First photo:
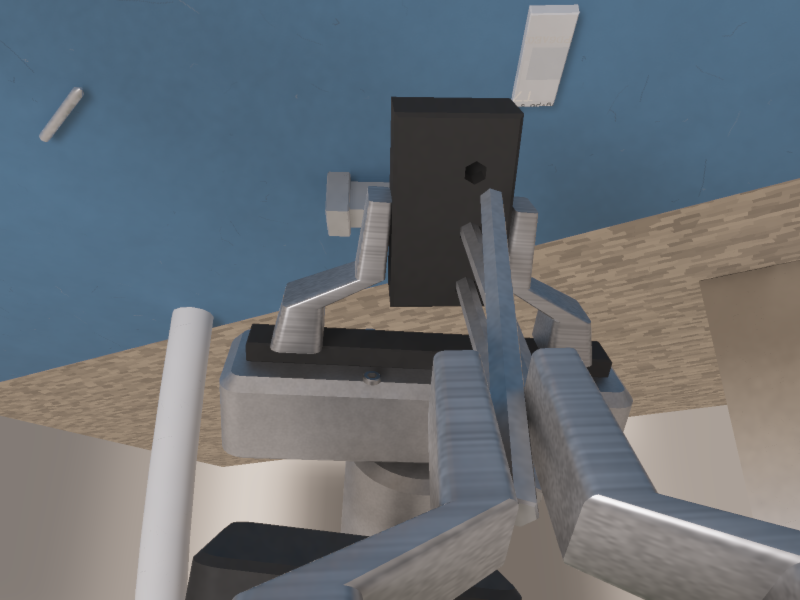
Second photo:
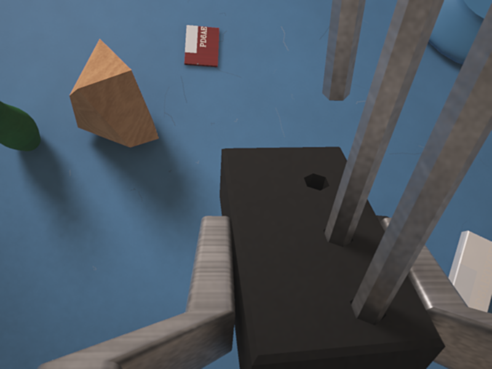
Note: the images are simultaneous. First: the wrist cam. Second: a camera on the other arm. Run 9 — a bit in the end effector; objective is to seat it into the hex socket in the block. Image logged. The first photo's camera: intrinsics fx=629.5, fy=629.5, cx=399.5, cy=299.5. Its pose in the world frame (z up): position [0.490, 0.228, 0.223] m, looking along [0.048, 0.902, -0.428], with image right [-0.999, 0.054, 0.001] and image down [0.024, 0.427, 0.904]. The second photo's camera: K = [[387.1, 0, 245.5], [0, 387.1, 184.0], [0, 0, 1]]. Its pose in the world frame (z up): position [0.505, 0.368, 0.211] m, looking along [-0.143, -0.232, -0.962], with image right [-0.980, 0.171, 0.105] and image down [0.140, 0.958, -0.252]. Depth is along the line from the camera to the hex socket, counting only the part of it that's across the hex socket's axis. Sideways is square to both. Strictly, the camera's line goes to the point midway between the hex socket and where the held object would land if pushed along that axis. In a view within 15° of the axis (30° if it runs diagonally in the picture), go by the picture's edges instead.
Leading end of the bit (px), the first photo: (491, 198)
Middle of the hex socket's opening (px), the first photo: (475, 173)
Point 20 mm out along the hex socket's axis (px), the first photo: (491, 205)
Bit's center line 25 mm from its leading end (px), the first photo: (496, 262)
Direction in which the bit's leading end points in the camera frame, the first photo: [0.08, -0.57, 0.81]
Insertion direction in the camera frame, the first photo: [-0.06, -0.51, 0.86]
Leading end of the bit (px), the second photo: (335, 94)
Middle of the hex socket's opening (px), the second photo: (316, 181)
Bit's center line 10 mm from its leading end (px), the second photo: (342, 43)
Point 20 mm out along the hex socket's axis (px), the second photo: (338, 98)
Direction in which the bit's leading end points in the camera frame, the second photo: [0.05, 0.68, 0.73]
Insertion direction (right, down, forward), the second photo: [-0.08, 0.75, 0.65]
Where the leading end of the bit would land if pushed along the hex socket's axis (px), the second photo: (314, 177)
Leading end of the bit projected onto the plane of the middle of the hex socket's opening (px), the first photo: (475, 167)
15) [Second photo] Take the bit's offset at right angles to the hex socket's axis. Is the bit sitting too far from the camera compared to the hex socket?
Yes
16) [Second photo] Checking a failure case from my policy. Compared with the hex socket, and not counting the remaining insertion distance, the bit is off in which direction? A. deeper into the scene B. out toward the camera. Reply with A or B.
A
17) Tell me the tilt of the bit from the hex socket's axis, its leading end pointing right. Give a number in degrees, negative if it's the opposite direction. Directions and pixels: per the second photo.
5.2
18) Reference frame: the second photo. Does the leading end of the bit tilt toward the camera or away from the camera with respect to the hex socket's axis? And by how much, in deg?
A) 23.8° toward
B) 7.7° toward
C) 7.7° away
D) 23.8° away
C
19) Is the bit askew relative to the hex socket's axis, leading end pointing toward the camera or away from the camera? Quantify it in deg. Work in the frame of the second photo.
7.7° away
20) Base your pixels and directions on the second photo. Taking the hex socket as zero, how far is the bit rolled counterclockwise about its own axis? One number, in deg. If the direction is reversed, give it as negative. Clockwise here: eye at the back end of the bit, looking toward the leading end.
14.8
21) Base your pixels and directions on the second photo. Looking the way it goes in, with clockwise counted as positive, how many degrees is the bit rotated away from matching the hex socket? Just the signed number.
-14.8
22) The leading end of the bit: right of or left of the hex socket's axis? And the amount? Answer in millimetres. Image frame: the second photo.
1 mm left
